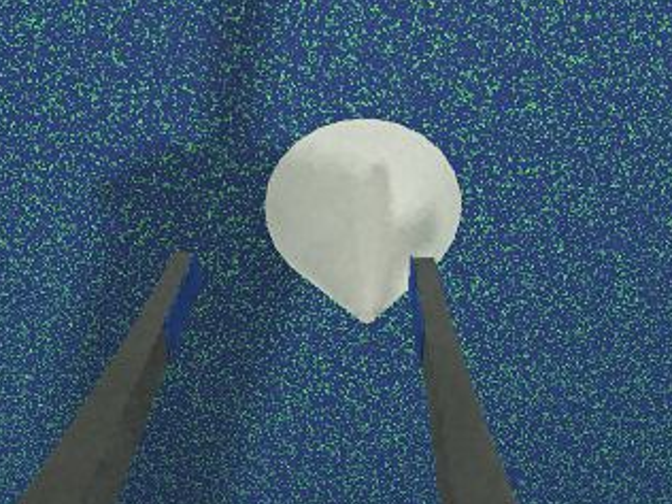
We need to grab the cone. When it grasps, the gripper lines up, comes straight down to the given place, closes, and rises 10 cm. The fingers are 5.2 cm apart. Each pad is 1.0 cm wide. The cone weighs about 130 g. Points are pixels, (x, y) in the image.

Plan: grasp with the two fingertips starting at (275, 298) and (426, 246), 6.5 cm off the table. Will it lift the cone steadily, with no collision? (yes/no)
no
